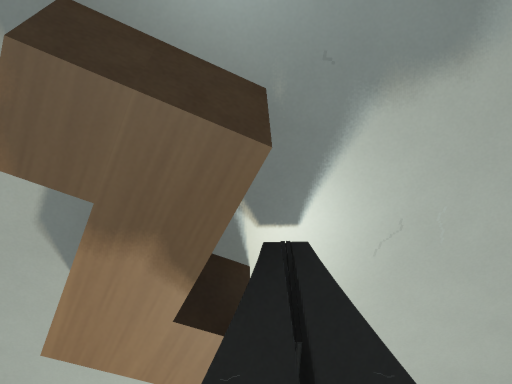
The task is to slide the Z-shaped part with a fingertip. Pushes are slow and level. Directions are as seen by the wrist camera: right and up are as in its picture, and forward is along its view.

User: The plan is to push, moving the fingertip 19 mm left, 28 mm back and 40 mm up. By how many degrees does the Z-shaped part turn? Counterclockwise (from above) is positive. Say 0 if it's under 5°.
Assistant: 23
